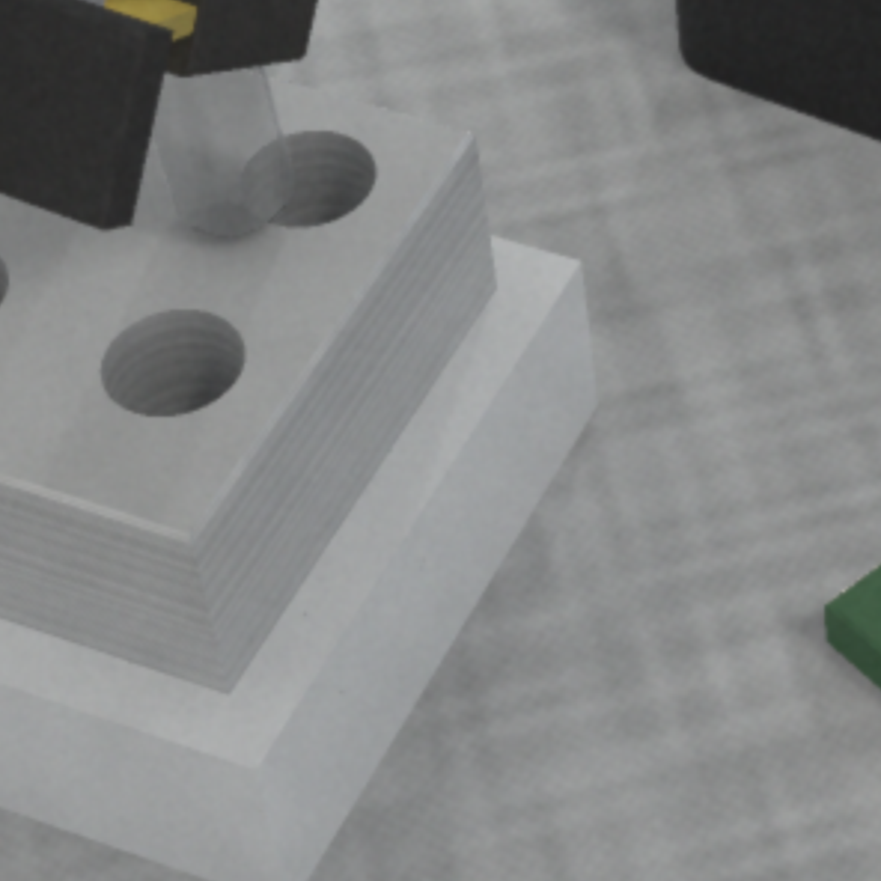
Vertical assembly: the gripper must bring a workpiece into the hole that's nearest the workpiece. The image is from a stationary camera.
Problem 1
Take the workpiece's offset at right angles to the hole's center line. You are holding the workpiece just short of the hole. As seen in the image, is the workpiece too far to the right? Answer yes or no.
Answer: No
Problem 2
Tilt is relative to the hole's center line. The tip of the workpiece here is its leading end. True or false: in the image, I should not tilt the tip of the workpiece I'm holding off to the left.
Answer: False
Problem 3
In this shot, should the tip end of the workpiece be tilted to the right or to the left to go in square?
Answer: It should be tilted to the left.
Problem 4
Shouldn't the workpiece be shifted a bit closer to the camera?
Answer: No
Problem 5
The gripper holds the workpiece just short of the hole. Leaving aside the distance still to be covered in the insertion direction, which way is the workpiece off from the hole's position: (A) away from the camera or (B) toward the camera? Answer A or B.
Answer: B
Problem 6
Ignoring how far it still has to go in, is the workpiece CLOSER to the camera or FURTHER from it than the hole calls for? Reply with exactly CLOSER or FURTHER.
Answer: CLOSER
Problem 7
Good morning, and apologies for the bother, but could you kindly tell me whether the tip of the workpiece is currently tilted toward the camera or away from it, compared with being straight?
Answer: Away
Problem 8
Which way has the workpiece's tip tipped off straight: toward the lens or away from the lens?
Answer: Away from the lens, by 8°.
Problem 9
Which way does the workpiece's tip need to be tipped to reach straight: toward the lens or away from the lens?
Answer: Toward the lens, by 8°.
